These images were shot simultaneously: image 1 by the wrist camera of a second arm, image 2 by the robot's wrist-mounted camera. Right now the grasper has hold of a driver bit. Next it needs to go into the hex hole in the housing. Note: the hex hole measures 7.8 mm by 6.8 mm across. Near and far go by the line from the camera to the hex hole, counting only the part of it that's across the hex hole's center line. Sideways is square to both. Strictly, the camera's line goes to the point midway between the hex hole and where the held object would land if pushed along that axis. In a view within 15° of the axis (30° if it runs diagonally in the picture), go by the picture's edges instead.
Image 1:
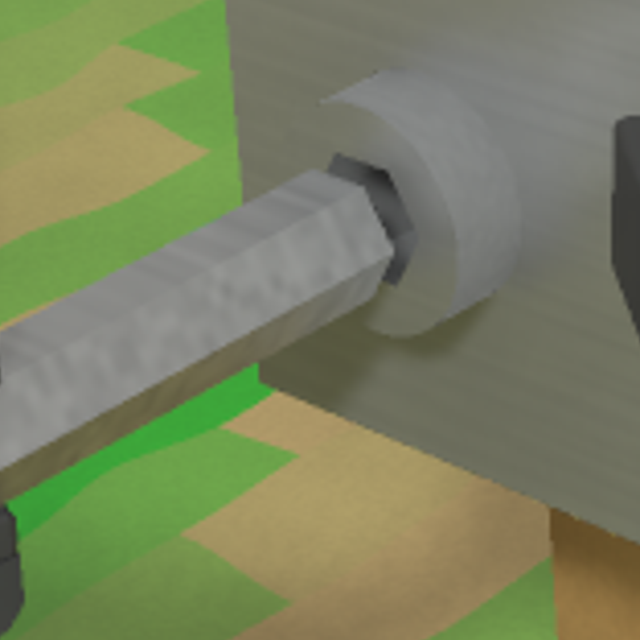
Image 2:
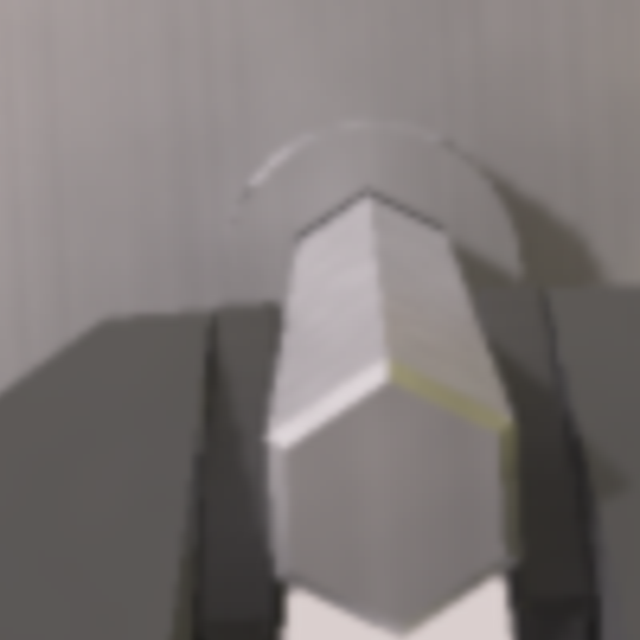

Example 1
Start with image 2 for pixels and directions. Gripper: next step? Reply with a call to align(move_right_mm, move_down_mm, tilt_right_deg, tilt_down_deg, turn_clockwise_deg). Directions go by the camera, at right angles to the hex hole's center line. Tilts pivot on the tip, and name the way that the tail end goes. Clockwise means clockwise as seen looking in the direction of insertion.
align(0.0, 0.1, 0, 0, 0)
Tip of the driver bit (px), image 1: (348, 230)
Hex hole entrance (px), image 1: (366, 219)
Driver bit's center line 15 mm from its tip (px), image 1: (144, 340)
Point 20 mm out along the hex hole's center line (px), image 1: (92, 365)
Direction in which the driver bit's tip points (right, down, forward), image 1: [0.72, -0.29, 0.63]
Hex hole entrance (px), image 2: (372, 275)
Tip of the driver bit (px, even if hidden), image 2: (373, 278)
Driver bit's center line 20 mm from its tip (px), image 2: (380, 346)
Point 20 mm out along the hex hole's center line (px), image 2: (376, 342)
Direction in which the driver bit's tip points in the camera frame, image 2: [-0.08, -0.02, 1.00]
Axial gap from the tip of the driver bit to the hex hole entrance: 0.0014 m
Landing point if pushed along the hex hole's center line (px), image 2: (373, 274)
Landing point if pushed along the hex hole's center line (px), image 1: (366, 220)

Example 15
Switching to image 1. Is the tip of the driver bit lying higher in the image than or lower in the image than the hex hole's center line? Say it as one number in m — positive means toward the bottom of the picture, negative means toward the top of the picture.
0.0001
